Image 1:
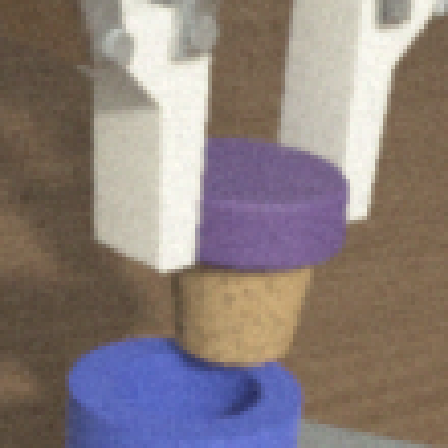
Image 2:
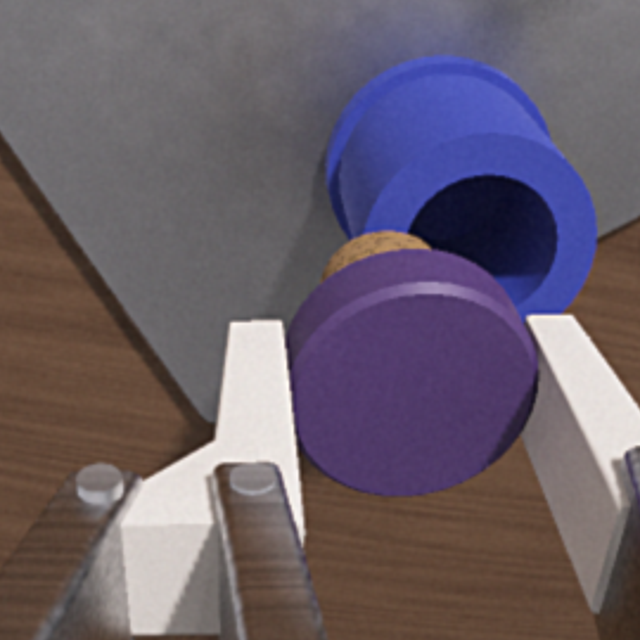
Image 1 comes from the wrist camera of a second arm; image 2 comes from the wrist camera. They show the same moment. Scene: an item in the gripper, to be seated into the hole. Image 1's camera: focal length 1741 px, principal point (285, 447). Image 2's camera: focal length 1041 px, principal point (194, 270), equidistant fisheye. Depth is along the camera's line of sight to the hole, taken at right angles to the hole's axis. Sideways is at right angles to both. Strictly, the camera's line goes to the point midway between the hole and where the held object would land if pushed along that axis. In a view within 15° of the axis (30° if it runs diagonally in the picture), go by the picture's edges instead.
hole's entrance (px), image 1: (186, 385)
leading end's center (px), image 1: (233, 340)
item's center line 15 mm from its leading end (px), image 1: (241, 255)
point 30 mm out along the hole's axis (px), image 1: (201, 206)
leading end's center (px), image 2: (382, 289)
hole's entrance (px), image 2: (481, 248)
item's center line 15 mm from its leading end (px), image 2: (398, 341)
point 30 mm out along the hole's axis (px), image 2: (534, 354)
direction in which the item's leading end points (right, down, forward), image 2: [0.02, -0.46, 0.89]
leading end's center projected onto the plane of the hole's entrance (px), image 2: (380, 282)
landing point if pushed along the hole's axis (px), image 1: (232, 351)
